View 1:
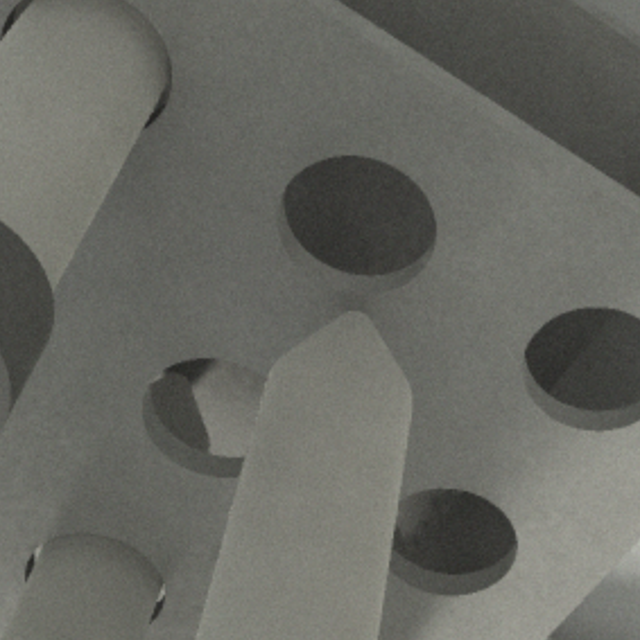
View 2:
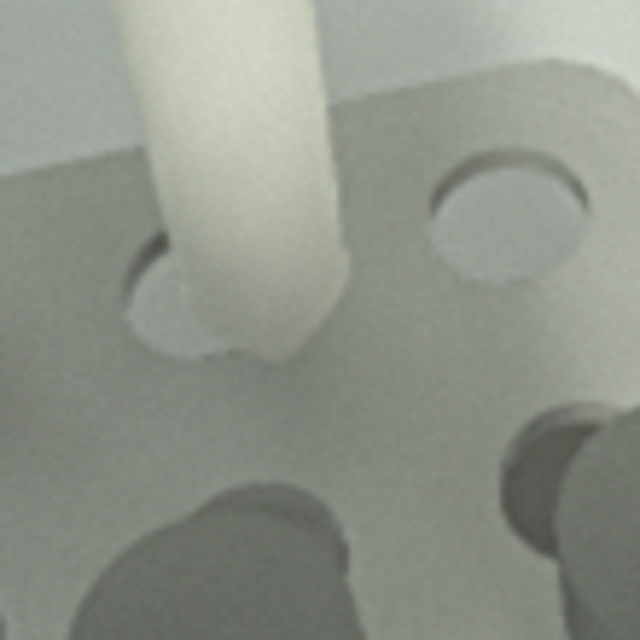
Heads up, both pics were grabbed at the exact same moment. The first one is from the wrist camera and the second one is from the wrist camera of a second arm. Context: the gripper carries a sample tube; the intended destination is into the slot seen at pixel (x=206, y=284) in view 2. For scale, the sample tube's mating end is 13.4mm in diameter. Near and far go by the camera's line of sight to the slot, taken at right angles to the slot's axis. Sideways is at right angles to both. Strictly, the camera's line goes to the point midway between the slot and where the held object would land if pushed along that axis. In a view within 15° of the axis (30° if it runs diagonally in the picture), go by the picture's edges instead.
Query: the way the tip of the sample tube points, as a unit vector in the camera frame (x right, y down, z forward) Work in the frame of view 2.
[-0.04, 0.62, 0.78]
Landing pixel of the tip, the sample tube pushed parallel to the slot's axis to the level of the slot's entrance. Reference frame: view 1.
(356, 317)
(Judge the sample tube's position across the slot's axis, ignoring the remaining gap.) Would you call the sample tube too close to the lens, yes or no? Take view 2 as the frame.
Yes
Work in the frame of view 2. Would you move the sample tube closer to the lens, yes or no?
No
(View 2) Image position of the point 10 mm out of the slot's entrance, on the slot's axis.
(187, 222)
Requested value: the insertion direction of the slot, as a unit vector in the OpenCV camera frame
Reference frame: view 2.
[-0.01, 0.63, 0.78]
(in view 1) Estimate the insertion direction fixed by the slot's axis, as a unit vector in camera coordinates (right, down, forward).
[-0.01, -0.57, 0.82]
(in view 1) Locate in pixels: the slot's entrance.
(357, 227)
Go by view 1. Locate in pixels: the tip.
(354, 325)
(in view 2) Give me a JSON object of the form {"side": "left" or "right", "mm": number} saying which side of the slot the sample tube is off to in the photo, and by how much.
{"side": "right", "mm": 4}
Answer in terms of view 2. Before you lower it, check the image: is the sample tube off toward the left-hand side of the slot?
No
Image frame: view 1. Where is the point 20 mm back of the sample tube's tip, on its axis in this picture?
(327, 453)
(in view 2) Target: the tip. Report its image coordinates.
(278, 345)
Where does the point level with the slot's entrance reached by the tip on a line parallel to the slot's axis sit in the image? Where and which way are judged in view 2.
(280, 353)
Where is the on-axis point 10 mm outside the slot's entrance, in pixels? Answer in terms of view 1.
(341, 281)
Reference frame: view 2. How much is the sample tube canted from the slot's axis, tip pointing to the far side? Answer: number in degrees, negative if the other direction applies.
1
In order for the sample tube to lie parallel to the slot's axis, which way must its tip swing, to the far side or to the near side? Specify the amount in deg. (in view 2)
1° to the near side
